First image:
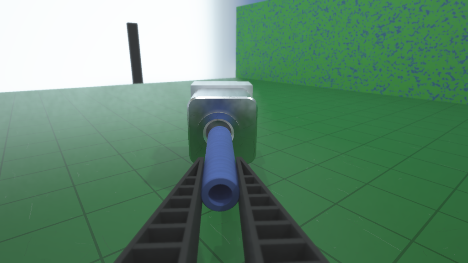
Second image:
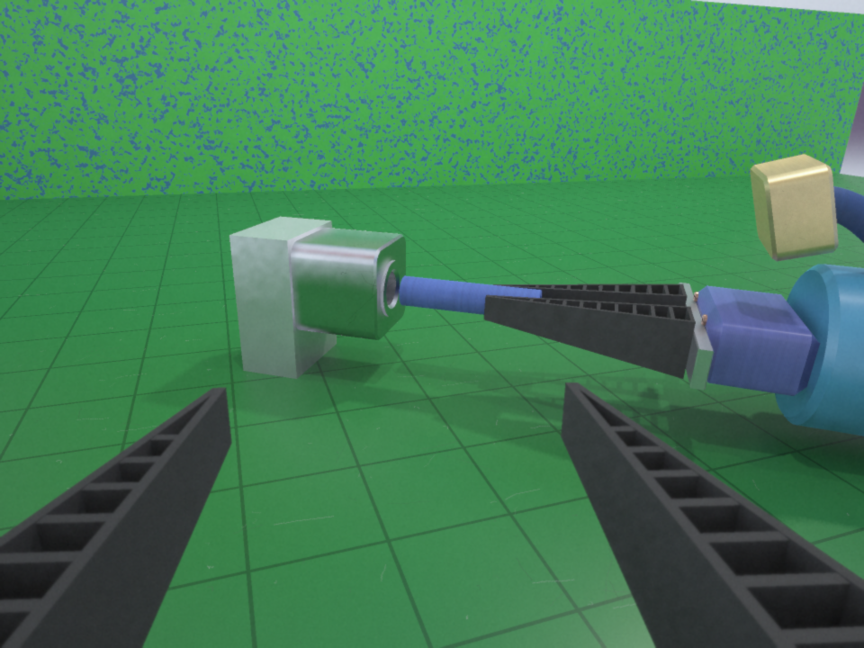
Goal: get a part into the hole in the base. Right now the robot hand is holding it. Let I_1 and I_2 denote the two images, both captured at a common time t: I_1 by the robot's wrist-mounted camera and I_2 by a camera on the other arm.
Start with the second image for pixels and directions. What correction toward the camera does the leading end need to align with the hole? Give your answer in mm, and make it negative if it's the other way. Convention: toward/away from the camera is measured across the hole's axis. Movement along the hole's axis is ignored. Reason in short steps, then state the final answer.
The second image: leading end at (403, 290), hole at (393, 288)
The first image: leading end at (219, 137), hole at (218, 133)
Let g be the gap along the axis, d the offset away from the second image's camera, and s the offset downward in the second image
s ≈ 0.4 mm
In the second image it looks 5.7 mm out along the axis: 0.95 g + 0.32 d = 5.7
In the first image it looks 0.7 mm across the axis (right is positive): 0.95 d - 0.31 s = 0.7
Solving: g = 5.7 mm, d = 0.9 mm
So: +0.9
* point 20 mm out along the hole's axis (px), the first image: (218, 143)
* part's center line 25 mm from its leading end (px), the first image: (219, 150)
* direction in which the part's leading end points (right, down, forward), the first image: [-0.06, -0.29, 0.95]
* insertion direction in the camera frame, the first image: [-0.06, -0.29, 0.95]
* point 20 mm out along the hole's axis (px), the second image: (428, 292)
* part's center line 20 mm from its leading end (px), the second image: (439, 294)
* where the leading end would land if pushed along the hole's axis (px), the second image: (393, 289)
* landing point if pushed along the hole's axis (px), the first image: (219, 134)
